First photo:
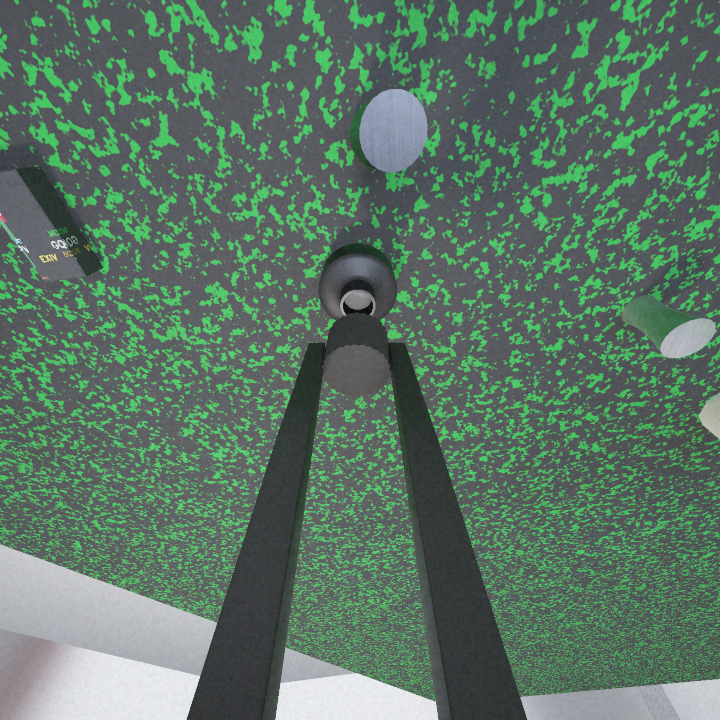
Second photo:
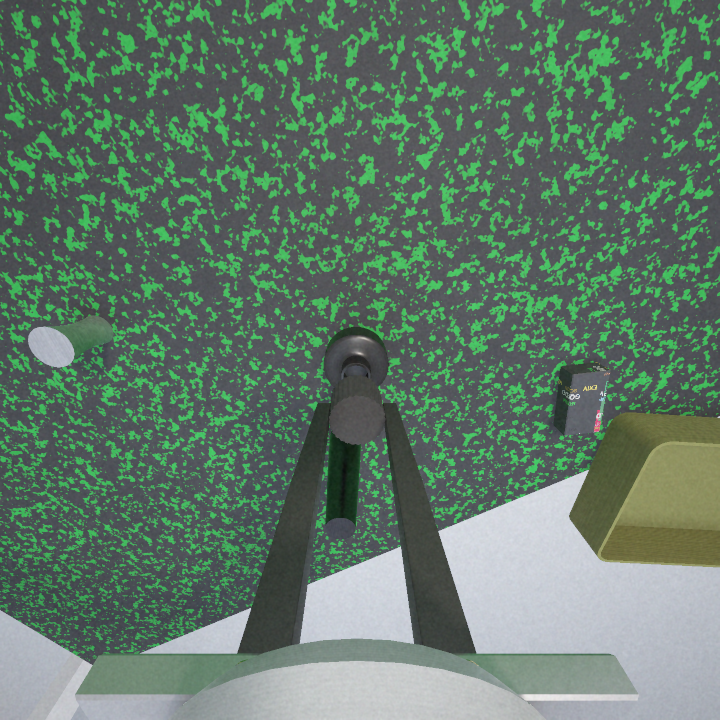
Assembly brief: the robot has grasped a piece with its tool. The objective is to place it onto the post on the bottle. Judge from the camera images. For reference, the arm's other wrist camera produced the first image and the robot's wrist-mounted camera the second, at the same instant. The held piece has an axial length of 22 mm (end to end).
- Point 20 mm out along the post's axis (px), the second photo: (355, 393)
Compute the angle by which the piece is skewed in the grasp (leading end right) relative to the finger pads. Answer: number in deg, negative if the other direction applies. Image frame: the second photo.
-2
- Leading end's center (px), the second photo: (356, 397)
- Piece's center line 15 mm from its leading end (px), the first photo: (356, 360)
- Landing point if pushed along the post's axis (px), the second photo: (356, 374)
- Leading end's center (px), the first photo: (357, 338)
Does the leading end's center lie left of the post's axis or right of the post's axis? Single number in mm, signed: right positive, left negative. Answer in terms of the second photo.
0
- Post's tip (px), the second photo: (356, 377)
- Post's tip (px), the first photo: (357, 306)
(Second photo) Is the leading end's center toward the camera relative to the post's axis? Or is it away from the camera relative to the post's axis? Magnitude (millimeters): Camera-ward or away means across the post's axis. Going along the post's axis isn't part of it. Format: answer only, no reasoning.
2 mm toward
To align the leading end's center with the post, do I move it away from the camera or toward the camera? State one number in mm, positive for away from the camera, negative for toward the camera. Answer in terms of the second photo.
+2
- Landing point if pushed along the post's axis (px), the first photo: (357, 309)
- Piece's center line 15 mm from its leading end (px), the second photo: (356, 412)
